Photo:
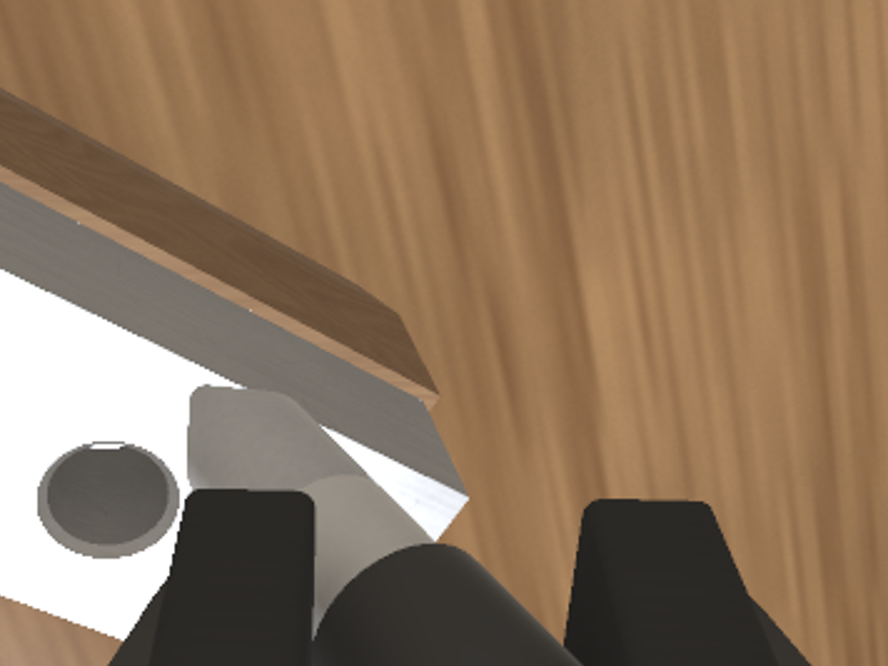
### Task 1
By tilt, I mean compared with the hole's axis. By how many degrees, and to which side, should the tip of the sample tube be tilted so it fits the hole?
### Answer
17° to the right
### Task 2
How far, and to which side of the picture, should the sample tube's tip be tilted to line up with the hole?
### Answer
17° to the right
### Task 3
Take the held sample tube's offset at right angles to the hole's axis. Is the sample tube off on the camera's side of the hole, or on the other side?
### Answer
the camera's side
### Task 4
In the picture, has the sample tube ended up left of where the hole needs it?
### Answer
No
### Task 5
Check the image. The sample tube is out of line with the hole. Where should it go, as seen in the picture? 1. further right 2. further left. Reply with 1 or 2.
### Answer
2
